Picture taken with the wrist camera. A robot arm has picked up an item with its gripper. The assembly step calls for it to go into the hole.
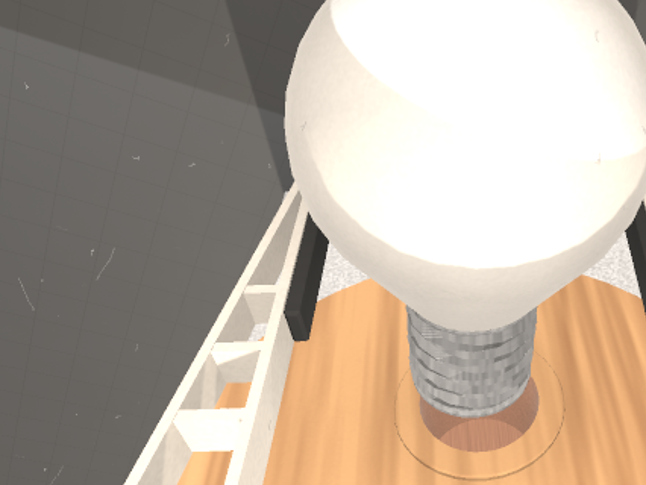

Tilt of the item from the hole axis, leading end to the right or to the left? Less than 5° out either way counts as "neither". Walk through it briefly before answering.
Leading end at (471, 370)
50 mm back along its center line: (473, 176)
If it were straight, that would be at (459, 177)
The difference has a component of 14.7 px to the right
At about 5.94 px/mm, that's 14.7 / 5.94 = 2.5 mm
Its rear end leans asin(2.5 / 50) = 3° that way, so its leading end points to the left
Final answer: neither
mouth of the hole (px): (479, 398)
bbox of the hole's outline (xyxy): [419, 352, 539, 452]
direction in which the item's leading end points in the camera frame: [-0.03, 0.80, 0.60]
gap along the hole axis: 10.1 mm
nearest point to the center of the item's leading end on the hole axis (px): (477, 369)
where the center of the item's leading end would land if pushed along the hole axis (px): (472, 399)
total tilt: 3°
